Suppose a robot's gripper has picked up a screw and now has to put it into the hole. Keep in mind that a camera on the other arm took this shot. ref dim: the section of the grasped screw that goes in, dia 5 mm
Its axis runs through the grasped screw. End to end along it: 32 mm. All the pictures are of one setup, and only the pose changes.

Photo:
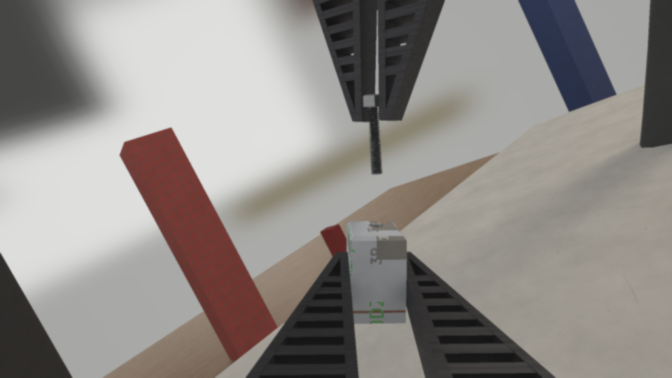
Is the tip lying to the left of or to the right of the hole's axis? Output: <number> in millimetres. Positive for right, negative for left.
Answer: 0.1
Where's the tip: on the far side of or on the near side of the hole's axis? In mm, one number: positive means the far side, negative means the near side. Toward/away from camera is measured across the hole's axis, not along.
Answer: 9.1
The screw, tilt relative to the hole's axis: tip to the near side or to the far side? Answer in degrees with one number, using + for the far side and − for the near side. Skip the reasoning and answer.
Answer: 5
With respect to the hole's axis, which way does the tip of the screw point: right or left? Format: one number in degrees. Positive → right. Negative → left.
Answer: 3
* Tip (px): (376, 173)

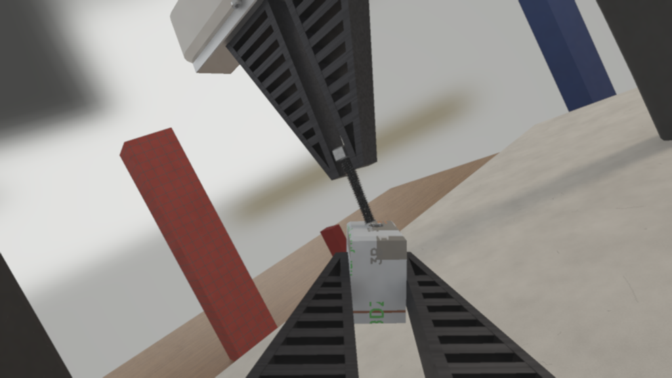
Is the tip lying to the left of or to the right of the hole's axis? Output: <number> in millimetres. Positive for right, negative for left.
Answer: -2.2
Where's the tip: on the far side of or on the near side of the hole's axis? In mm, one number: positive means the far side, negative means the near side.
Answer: -2.1
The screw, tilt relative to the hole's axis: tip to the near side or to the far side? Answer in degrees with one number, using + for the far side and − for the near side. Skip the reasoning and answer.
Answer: -9
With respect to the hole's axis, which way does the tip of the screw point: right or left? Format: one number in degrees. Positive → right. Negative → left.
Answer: 21
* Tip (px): (370, 222)

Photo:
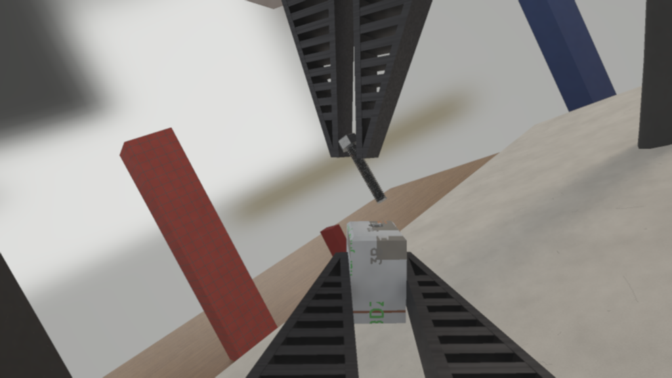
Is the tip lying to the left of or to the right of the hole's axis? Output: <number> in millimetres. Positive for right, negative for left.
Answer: 2.4
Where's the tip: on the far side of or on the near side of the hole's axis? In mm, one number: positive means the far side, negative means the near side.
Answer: 9.3
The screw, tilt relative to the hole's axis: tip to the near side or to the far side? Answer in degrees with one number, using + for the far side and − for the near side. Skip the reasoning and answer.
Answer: -18
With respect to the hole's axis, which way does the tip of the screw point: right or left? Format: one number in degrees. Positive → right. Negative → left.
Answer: 30
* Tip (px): (382, 201)

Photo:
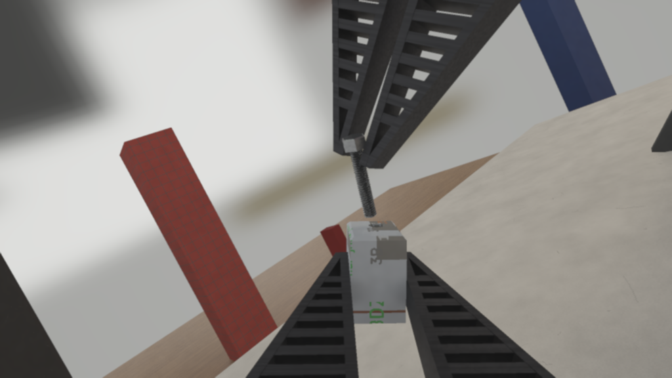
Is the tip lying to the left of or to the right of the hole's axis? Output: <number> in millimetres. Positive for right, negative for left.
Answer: -2.2
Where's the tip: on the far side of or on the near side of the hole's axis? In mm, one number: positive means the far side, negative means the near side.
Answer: -3.1
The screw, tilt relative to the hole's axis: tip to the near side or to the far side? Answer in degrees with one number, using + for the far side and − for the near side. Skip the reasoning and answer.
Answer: 15
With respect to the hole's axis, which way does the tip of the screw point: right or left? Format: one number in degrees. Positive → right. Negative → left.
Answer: 11
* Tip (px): (370, 215)

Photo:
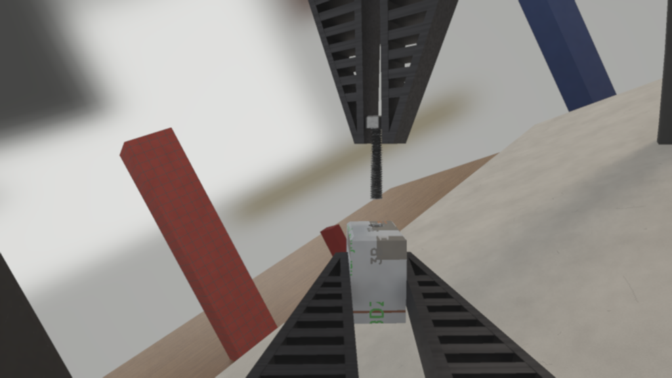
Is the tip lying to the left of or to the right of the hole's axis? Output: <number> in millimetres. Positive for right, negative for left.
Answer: 0.0
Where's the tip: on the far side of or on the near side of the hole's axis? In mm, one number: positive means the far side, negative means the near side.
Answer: 0.0
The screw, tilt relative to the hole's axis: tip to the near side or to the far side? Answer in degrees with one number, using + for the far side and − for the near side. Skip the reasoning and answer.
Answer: 0
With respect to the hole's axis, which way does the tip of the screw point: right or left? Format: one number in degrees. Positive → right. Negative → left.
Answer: 0
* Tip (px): (376, 198)

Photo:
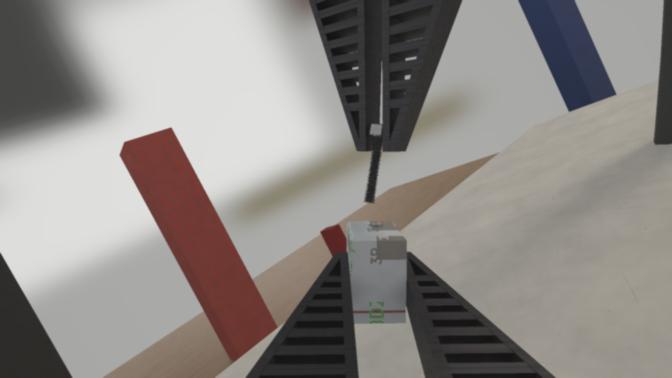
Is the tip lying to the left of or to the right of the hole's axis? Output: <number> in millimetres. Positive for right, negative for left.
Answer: -2.9
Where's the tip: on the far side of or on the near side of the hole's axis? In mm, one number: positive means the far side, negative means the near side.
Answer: 5.2
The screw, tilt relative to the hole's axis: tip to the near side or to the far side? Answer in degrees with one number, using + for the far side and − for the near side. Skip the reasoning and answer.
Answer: -5
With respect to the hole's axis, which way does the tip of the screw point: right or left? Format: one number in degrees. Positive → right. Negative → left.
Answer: -8
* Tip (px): (369, 202)

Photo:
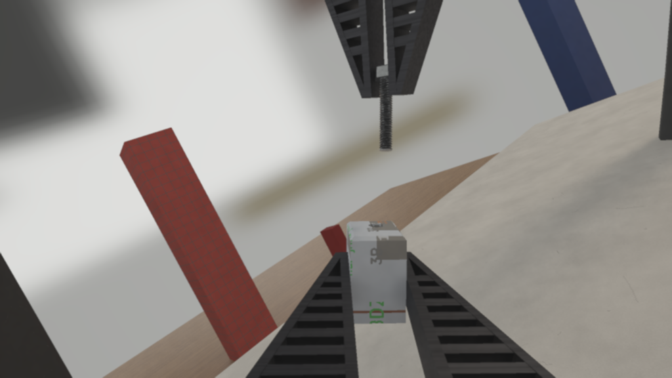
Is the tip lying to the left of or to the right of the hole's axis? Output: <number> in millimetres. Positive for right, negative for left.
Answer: 3.5
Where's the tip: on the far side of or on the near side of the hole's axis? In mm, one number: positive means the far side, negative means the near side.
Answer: -2.3
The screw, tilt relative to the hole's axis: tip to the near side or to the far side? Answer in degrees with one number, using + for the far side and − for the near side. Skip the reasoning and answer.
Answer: -11
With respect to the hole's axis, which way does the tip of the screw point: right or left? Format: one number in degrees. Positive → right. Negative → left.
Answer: 0
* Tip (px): (385, 150)

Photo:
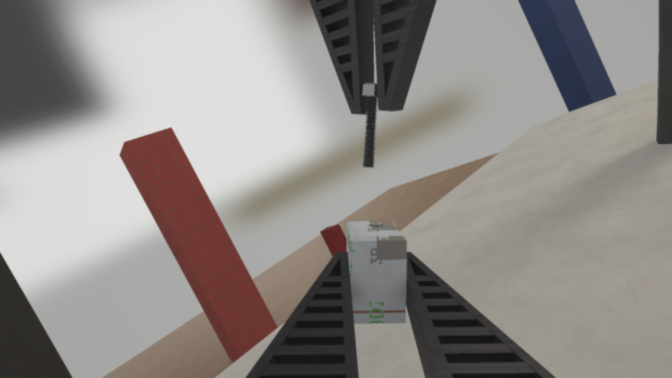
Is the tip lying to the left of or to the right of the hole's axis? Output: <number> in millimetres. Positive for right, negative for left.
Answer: -3.2
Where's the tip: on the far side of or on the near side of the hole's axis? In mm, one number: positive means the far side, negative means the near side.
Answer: 2.4
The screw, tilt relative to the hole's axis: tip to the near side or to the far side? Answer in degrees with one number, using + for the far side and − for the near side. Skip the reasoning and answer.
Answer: 3
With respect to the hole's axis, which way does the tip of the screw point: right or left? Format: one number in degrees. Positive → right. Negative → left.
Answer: -3
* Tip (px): (368, 167)
